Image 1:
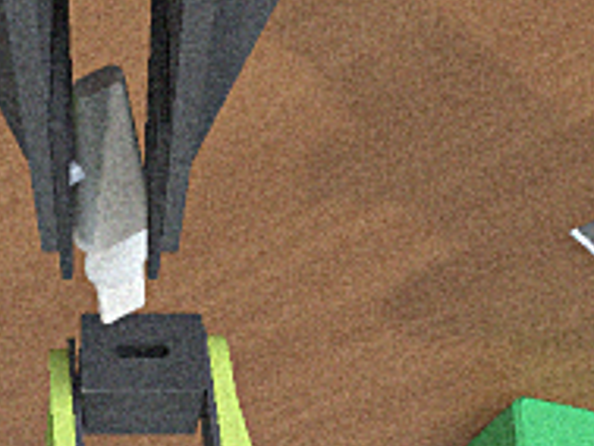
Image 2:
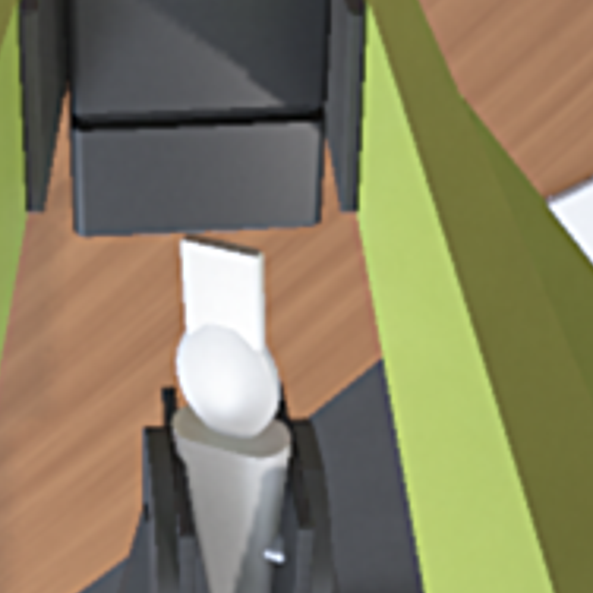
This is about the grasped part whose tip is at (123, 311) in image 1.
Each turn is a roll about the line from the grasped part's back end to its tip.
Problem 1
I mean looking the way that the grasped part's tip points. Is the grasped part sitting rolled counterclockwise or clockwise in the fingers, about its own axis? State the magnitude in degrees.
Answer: counterclockwise, 29°
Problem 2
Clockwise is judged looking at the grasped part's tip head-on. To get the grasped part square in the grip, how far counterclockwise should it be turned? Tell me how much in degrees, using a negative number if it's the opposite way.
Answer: 29
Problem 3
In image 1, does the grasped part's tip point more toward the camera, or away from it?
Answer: away
